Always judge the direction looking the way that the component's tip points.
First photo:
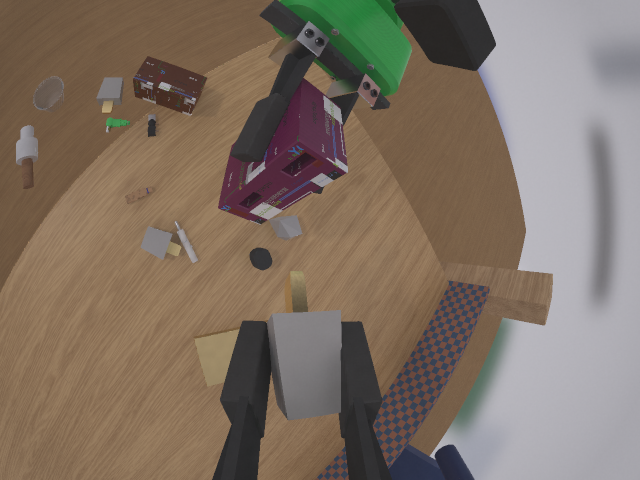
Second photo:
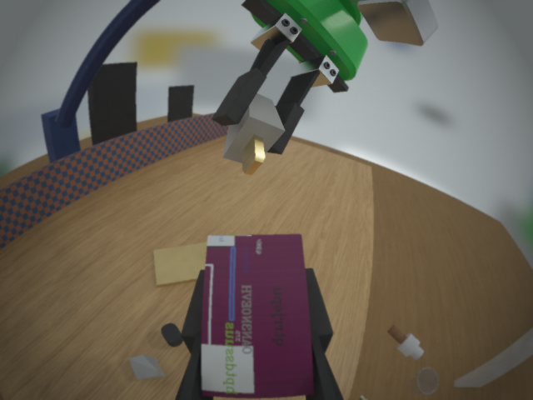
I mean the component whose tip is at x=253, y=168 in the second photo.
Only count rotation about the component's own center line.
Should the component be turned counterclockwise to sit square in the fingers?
Yes
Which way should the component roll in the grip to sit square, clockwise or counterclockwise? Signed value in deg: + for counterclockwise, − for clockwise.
13
